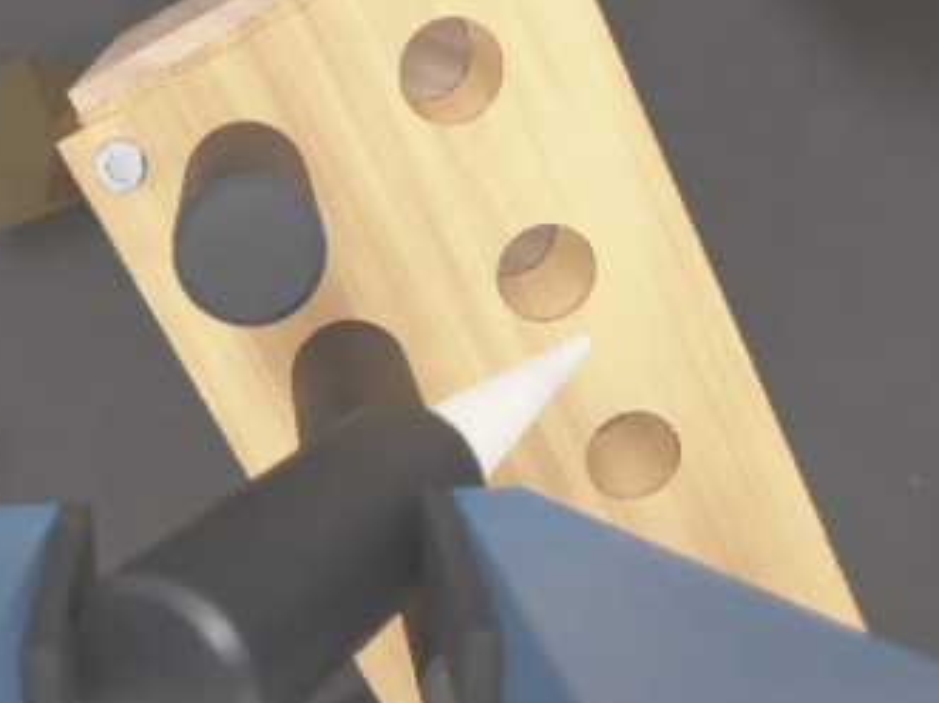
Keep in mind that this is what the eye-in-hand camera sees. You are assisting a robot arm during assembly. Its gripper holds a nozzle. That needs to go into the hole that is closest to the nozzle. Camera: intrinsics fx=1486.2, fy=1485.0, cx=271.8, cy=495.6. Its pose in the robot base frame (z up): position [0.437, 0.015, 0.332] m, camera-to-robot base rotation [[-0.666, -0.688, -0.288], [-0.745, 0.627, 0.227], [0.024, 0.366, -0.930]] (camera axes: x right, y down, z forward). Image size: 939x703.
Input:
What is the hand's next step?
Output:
Tilt the nozzle's rear end 30° right, pivoting on its leading end. Shift the nozzle 2.4 mm toward the top of the picture. Then slide it straight in.

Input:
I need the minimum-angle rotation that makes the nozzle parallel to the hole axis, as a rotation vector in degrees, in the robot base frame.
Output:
[24, -19, 0]

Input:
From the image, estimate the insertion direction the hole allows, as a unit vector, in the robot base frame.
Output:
[0.00, 0.00, -1.00]

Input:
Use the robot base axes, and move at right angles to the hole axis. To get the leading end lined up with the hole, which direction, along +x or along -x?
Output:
+x
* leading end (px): (582, 343)
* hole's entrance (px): (546, 273)
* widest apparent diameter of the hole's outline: 104 px
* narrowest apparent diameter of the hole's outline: 96 px
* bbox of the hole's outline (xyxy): [496, 223, 596, 322]
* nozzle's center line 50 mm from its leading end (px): (385, 500)
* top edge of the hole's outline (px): (550, 223)
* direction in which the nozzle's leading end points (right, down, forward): [0.49, -0.34, 0.81]
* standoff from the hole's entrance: 22.7 mm
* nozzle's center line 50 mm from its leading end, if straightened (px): (723, 518)
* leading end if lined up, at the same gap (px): (587, 321)
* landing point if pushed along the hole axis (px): (541, 292)
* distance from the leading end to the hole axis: 2.4 mm
